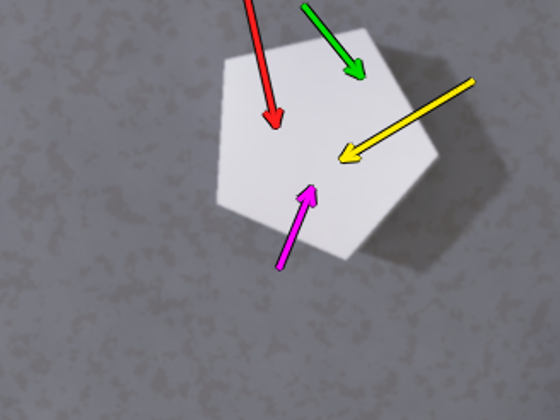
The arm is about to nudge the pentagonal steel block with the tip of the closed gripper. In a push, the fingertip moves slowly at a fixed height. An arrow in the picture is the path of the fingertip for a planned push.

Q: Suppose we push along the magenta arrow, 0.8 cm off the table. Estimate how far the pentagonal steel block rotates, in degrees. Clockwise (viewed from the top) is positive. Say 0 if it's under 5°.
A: 0
